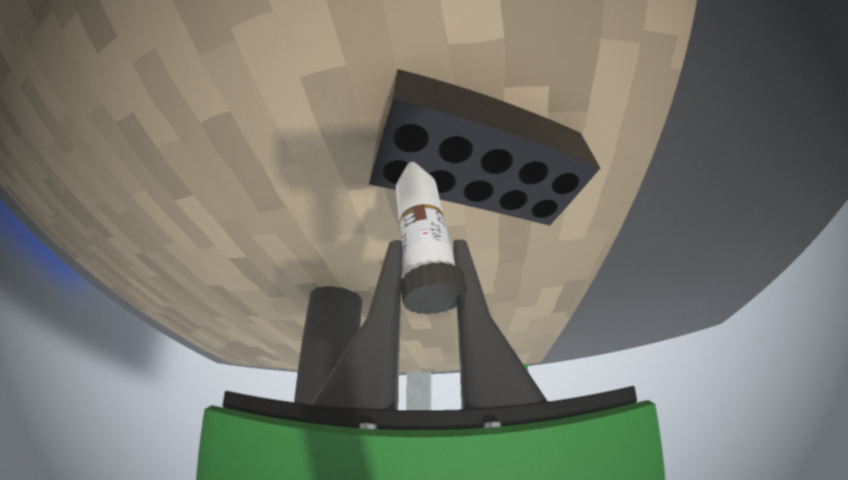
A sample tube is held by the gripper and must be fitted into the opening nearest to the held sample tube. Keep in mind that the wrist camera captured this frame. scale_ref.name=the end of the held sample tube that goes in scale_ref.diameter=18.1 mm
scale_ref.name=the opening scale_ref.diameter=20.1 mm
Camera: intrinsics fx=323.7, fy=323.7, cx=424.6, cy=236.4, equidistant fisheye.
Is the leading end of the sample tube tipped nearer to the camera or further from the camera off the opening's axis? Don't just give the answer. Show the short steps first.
Leading end at (412, 165)
50 mm back along its center line: (426, 246)
If it were straight, that would be at (409, 250)
The difference has a component of 3.2 px nearer to the camera
At about 1.5 px/mm, that's 3.2 / 1.5 = 2.1 mm
Its back end leans asin(2.1 / 50) = 2° that way, so its leading end points further from the camera
=> further
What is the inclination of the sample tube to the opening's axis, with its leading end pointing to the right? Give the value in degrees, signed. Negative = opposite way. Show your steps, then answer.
Leading end at (412, 165)
50 mm back along its center line: (426, 246)
If it were straight, that would be at (409, 250)
The difference has a component of 16.8 px to the right
At about 2.6 px/mm, that's 16.8 / 2.6 = 6.5 mm
Its back end leans asin(6.5 / 50) = 7° that way, so its leading end points to the left
=> -7
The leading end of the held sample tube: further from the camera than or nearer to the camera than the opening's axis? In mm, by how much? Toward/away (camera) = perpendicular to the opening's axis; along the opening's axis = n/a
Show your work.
Leading end at (412, 165), opening at (410, 138)
Gap along the axis ≈ 27.1 mm
Pushed straight in, it lands at (413, 134)
Its miss has a component of 4.7 px nearer to the camera
Scale that way ≈ 1.46 px/mm
Offset = 4.7 / 1.46 = 3.2 mm
=> 3.2 mm nearer
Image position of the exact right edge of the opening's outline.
(428, 139)
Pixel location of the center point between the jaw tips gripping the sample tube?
(427, 244)
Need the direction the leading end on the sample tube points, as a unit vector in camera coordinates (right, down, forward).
[-0.14, -0.77, 0.62]
